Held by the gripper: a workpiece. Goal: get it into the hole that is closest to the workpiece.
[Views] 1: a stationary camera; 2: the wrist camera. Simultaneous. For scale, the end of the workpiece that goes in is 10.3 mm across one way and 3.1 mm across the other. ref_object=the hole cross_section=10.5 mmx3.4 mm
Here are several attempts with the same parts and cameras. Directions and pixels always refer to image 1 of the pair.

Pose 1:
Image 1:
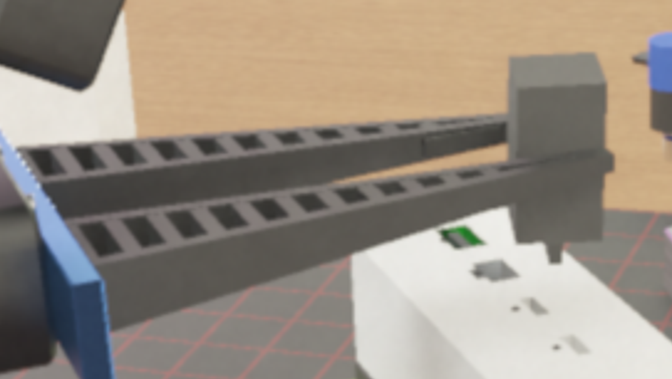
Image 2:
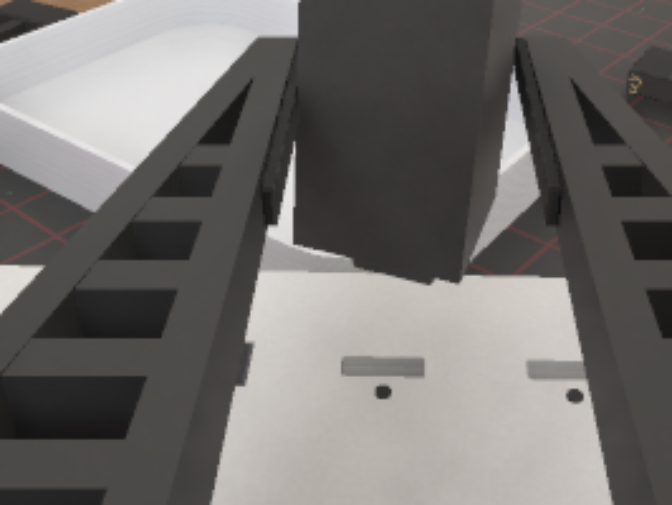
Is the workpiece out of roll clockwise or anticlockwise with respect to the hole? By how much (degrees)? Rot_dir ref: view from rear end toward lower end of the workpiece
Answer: 16° clockwise
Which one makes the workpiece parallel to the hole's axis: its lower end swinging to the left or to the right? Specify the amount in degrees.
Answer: 2° right
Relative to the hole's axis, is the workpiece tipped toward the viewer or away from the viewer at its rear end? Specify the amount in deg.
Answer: 2° toward
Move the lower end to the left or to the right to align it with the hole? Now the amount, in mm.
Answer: 4.1 mm left
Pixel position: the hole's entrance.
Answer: x=534, y=306

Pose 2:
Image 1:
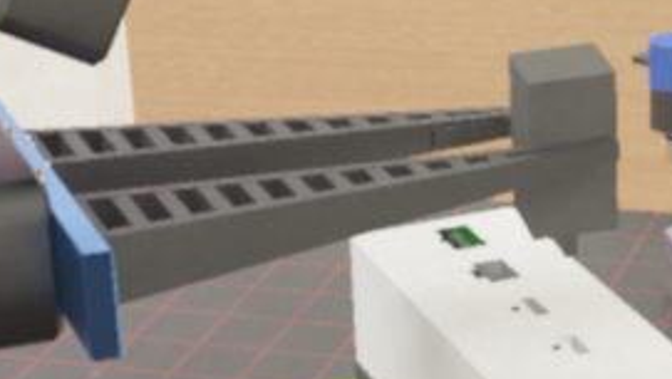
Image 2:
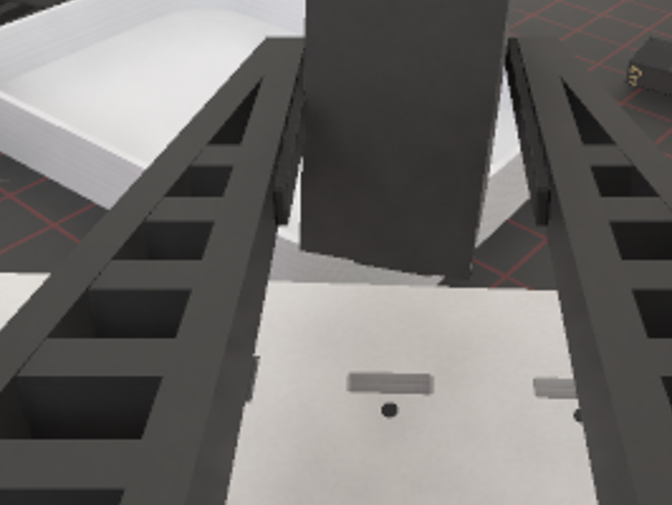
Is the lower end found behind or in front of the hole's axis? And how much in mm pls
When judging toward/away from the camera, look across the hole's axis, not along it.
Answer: 2.9 mm behind
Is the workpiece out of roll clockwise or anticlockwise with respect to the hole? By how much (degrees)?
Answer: 10° clockwise
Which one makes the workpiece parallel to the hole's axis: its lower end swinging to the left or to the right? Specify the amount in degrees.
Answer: 1° left
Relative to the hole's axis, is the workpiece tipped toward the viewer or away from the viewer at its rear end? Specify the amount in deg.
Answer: 3° toward
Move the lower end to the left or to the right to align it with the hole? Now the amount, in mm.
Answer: 7.0 mm left
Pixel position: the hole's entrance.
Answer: x=534, y=306

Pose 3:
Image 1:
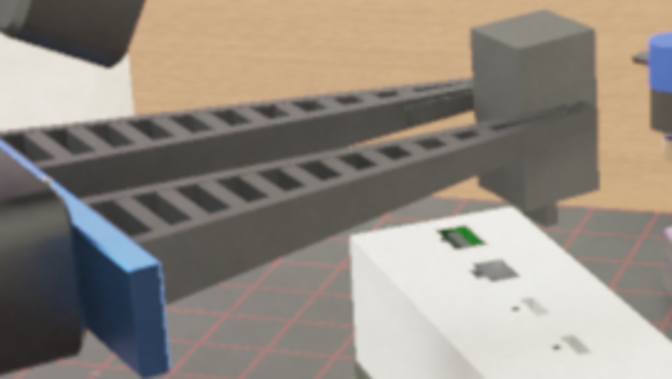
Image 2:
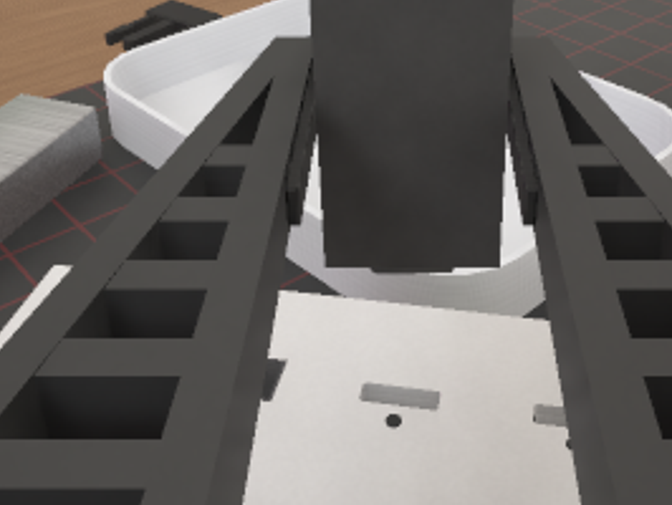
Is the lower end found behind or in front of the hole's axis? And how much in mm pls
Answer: 1.1 mm in front
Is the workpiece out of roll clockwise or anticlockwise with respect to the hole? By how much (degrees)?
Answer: 10° anticlockwise
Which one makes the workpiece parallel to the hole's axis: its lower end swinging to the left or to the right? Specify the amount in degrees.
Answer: 2° left
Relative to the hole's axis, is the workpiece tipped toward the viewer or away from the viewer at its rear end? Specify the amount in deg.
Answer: 1° toward
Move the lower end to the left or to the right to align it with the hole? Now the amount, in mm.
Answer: 1.3 mm left
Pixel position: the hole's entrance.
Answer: x=534, y=306

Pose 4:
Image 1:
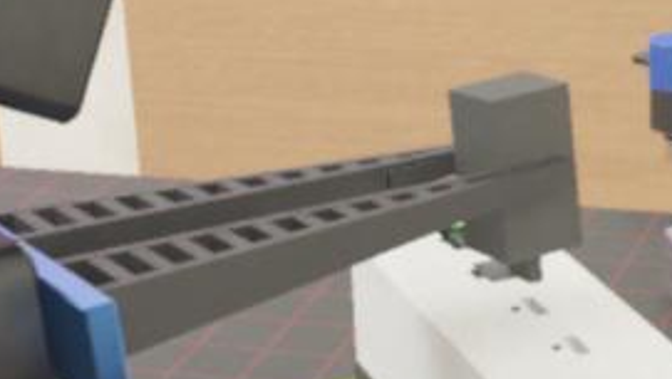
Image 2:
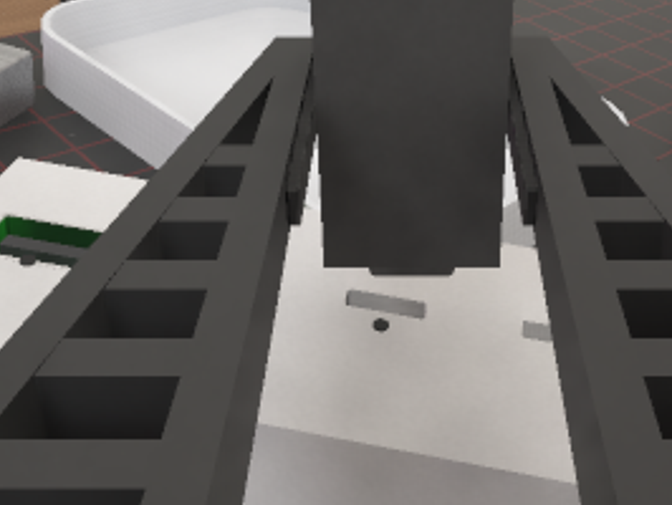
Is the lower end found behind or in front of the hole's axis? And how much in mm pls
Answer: 3.6 mm in front
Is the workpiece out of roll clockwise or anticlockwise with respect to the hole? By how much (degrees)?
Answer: 8° anticlockwise
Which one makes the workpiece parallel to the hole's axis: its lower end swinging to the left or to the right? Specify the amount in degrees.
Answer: 5° left
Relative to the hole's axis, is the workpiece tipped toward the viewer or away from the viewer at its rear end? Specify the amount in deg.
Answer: 5° away
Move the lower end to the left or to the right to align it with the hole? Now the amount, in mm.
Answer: 1.7 mm right
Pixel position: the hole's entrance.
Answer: x=534, y=306
